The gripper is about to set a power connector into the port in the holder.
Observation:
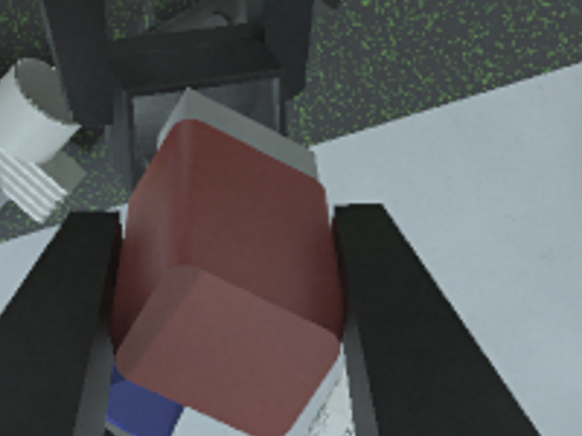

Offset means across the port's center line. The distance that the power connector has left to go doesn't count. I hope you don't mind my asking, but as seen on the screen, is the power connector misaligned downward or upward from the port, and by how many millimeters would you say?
Downward, 2 mm
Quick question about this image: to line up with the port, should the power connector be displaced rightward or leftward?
It should be displaced leftward.
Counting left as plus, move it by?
2 mm
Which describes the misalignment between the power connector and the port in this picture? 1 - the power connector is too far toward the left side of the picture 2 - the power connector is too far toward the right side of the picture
2
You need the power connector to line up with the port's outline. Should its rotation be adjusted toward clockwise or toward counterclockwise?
It should be adjusted toward counterclockwise.
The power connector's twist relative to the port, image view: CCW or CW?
CW
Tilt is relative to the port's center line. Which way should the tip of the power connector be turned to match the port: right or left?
Left
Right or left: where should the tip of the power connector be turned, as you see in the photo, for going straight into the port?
left
